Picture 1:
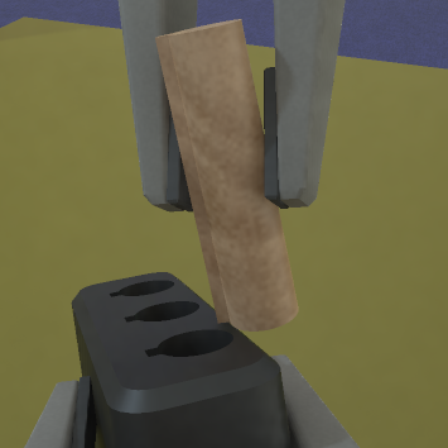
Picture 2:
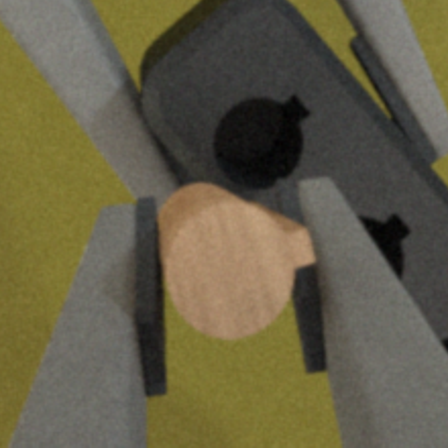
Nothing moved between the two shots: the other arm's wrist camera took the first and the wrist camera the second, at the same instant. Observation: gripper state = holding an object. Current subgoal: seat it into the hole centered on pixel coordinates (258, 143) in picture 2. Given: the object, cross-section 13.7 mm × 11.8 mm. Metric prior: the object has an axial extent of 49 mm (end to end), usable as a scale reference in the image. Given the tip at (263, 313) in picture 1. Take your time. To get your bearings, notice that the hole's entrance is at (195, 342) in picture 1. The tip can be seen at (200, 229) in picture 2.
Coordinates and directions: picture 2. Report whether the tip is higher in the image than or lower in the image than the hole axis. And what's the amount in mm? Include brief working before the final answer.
Tip at (200, 229), hole at (258, 143)
Gap along the axis ≈ 1.2 mm
Pushed straight in, it lands at (199, 227)
Its miss has a component of 82.2 px down in the image
Scale that way ≈ 7.6 px/mm
Offset = 82.2 / 7.6 = 10.8 mm
=> lower, 10.8 mm
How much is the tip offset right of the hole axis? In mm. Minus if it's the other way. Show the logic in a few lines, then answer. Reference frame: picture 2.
Tip at (200, 229), hole at (258, 143)
Gap along the axis ≈ 1.2 mm
Pushed straight in, it lands at (199, 227)
Its miss has a component of 58.6 px left
Scale that way ≈ 7.41 px/mm
Offset = 58.6 / 7.41 = 7.9 mm
=> -7.9
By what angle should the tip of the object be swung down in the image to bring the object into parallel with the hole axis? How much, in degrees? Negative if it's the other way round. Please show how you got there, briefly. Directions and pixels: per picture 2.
Tip at (200, 229)
30 mm back along its center line: (216, 250)
If it were straight, that would be at (218, 301)
The difference has a component of 50.0 px up in the image
At about 9.6 px/mm, that's 50.0 / 9.6 = 5.2 mm
Its rear end leans asin(5.2 / 30) = 10° that way, so its tip points down in the image
=> -10
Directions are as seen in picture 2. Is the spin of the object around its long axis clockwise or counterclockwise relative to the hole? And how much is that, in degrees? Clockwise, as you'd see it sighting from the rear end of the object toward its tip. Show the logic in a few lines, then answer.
Across its tip, its midline runs from (150, 244) to (249, 214)
Matched to the hole, that would run from (161, 266) to (238, 193)
So it's rolled about 26° clockwise
=> clockwise, 26°
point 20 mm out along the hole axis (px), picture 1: (177, 218)
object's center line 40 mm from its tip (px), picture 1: (215, 82)
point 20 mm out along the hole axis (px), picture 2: (278, 174)
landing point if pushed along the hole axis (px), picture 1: (264, 320)
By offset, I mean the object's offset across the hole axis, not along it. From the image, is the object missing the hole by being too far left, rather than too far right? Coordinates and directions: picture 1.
No
